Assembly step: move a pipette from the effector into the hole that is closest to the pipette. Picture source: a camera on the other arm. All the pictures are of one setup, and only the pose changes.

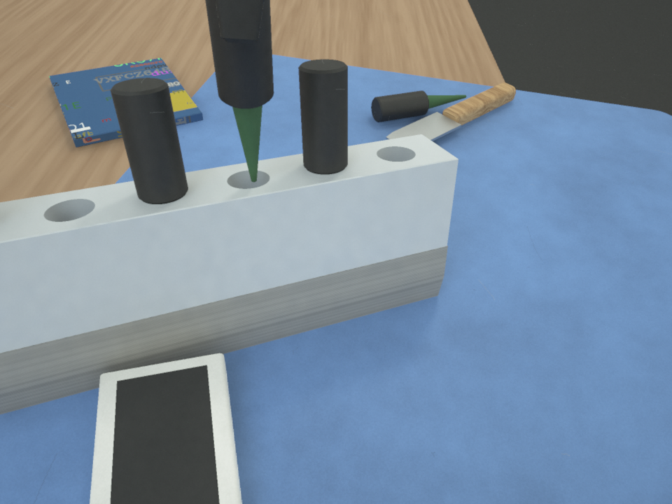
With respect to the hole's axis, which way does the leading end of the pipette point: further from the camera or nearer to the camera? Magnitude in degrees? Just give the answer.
further, 16°
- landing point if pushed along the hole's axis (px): [254, 181]

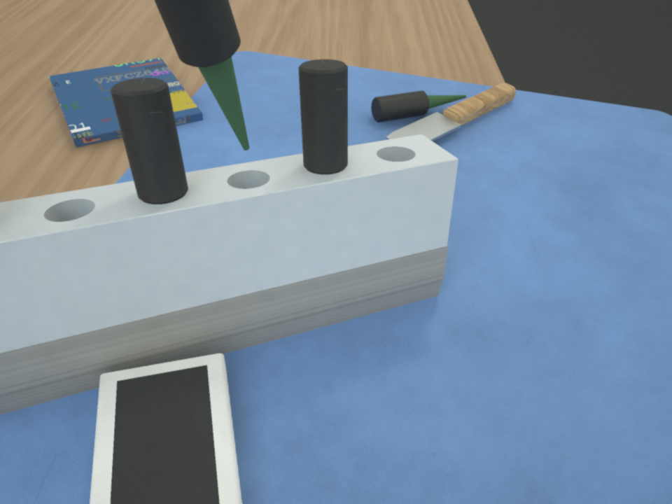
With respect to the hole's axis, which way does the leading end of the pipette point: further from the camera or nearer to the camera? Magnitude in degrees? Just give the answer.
further, 19°
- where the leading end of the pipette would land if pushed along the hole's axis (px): [252, 197]

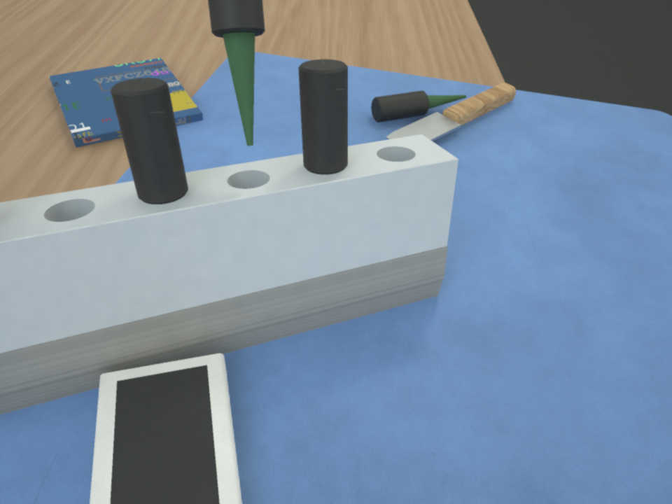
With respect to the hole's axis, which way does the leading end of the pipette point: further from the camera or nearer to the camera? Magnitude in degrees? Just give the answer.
nearer, 18°
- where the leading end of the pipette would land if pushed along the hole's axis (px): [254, 184]
